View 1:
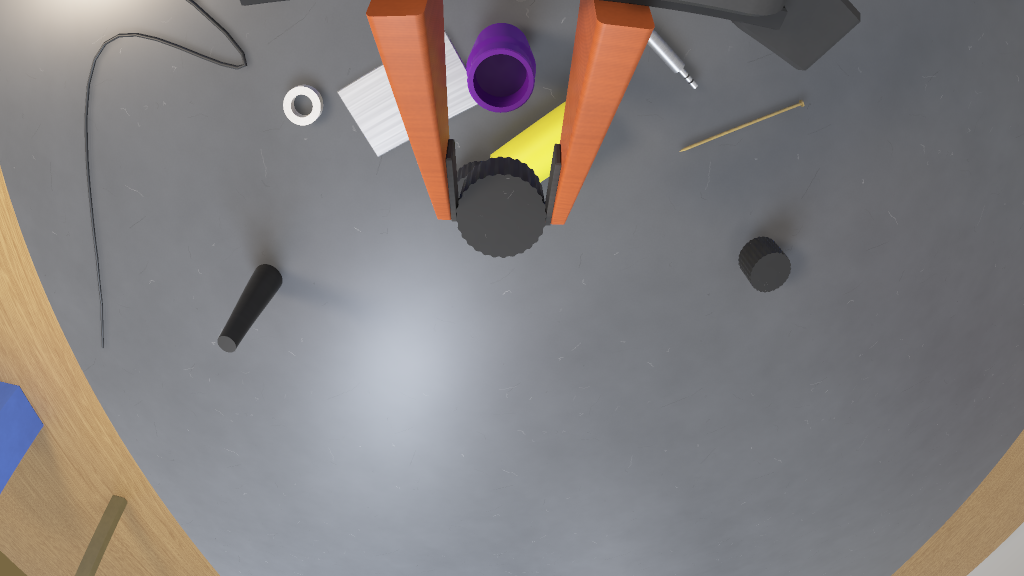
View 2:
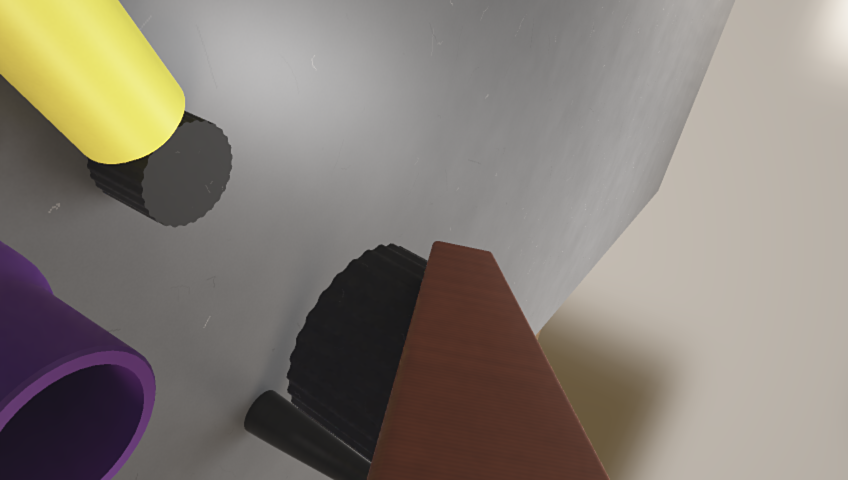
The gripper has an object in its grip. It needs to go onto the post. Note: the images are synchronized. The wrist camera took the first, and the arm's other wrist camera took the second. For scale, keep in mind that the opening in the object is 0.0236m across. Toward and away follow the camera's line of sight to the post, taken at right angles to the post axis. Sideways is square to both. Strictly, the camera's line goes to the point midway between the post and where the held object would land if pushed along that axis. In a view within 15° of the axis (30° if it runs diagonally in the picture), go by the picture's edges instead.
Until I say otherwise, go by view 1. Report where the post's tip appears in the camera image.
(500, 80)

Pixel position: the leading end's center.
(502, 195)

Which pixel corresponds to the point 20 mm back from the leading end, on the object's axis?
(501, 216)

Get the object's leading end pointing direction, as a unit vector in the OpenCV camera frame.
[0.00, -0.50, 0.87]

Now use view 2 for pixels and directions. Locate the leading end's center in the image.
(355, 328)

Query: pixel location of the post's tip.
(70, 441)

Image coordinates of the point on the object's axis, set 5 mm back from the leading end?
(380, 344)

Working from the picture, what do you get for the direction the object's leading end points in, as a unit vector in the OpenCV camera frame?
[-0.80, -0.42, 0.42]

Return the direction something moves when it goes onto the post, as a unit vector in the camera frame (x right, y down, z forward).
[-0.84, -0.39, 0.38]

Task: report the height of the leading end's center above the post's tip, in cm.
1.1 cm

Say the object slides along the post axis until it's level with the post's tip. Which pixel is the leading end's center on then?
(301, 298)

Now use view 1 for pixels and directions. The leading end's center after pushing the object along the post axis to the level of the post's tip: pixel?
(502, 184)

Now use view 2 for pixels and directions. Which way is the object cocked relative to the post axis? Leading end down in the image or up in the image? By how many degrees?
up, 3.4 degrees

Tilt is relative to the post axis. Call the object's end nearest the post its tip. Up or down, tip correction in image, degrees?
Down 3.4°

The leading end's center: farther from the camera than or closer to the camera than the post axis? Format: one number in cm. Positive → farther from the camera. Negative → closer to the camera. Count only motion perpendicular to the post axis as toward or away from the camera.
+2.4

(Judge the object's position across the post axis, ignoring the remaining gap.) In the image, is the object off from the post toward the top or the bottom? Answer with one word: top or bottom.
top

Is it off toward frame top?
Yes

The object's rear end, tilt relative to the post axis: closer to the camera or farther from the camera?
closer
